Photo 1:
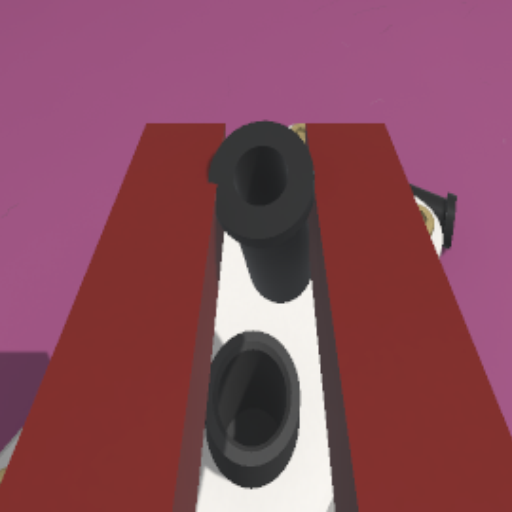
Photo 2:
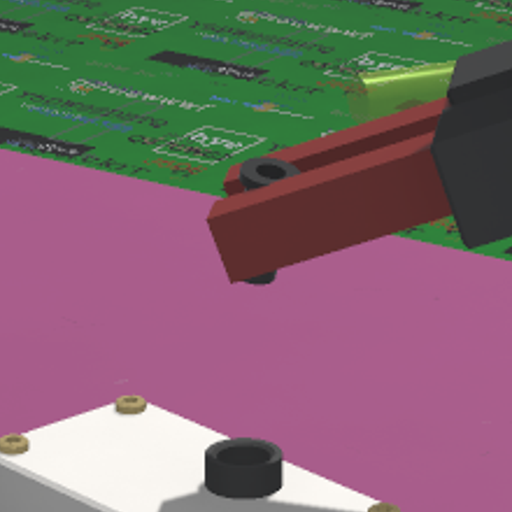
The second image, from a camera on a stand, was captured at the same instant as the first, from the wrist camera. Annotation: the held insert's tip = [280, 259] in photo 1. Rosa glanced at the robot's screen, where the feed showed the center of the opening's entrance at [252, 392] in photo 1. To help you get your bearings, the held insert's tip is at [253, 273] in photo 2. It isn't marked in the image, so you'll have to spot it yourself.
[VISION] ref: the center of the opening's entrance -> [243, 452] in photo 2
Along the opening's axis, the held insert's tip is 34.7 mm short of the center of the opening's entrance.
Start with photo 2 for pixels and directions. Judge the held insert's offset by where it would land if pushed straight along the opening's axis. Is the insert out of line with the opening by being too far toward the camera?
No

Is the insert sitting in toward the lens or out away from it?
out

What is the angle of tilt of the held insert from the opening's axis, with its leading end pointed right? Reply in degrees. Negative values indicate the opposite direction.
-9

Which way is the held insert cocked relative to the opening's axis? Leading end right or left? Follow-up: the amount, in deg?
9° left

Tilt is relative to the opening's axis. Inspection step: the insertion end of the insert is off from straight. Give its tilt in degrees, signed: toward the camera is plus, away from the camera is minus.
-8°

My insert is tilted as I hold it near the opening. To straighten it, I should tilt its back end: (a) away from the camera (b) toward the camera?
a

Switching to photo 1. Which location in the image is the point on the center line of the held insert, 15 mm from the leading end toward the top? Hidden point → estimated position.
[267, 202]

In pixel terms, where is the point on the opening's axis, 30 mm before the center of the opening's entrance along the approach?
[250, 269]

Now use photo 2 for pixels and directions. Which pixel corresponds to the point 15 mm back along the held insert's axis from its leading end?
[265, 201]

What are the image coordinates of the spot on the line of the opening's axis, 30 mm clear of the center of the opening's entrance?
[243, 304]

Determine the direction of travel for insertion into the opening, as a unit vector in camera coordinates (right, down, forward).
[0.00, 0.87, 0.49]

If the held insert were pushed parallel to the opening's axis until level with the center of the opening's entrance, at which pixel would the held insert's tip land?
[253, 445]

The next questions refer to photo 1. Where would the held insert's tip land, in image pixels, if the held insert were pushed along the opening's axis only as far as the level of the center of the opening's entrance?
[278, 405]

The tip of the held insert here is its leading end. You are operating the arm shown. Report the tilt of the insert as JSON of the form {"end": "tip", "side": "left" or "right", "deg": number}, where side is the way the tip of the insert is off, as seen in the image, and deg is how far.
{"end": "tip", "side": "right", "deg": 7}
